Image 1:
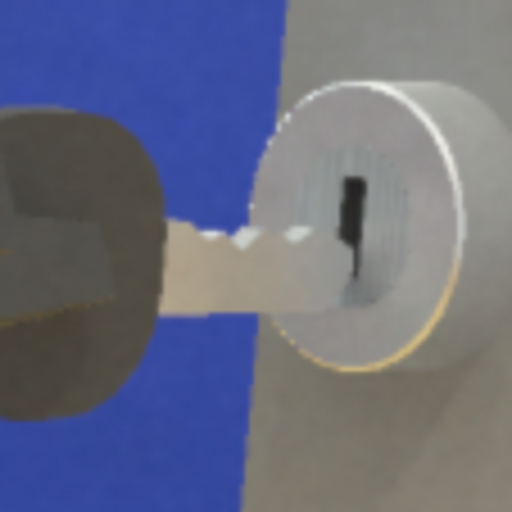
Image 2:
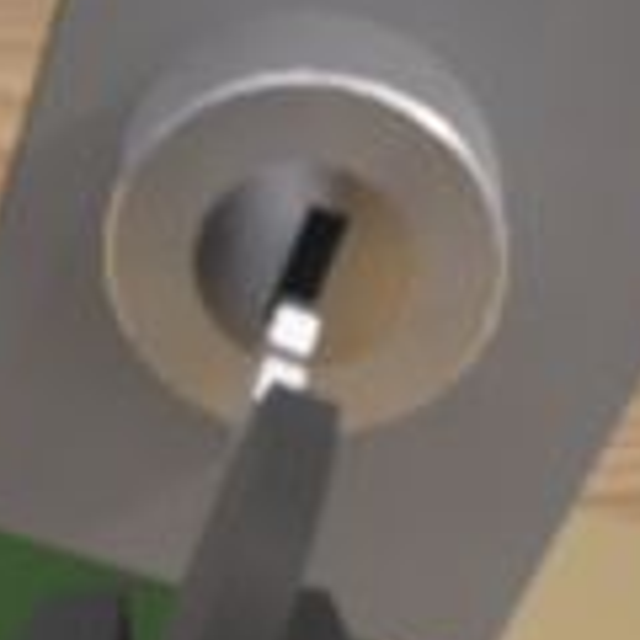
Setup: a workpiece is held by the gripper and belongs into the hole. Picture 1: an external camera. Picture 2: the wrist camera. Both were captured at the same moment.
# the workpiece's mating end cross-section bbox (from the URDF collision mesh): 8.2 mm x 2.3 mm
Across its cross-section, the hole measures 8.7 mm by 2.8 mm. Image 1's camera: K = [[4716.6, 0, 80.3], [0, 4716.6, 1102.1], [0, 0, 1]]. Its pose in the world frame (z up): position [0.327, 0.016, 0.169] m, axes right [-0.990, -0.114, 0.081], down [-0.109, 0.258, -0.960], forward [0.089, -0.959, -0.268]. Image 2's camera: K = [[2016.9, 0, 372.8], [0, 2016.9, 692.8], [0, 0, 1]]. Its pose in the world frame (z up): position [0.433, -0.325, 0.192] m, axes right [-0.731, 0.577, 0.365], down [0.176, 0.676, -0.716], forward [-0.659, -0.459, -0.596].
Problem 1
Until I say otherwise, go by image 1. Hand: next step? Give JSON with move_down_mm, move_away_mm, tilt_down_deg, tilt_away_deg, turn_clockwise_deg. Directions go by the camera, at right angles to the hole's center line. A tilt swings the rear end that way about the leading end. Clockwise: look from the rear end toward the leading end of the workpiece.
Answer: {"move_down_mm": -3.1, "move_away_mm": -0.2, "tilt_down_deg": 0, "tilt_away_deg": -5, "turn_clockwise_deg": 0}
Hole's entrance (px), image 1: [351, 227]
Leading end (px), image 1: [343, 263]
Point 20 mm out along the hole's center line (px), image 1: [194, 228]
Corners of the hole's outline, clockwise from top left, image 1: [343, 175], [367, 178], [358, 278], [334, 274]
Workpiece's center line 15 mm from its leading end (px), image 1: [216, 263]
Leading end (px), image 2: [291, 316]
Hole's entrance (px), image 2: [306, 269]
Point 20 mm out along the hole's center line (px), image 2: [296, 442]
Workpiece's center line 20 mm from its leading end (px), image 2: [250, 485]
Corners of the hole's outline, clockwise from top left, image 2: [309, 201], [352, 217], [303, 333], [261, 319]
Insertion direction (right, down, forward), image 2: [0.00, -0.64, 0.77]
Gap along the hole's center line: 0.7 mm
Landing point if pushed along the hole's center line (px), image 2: [292, 311]
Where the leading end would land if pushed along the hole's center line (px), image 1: [349, 263]
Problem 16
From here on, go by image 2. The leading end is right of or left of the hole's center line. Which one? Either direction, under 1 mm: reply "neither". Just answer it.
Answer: neither
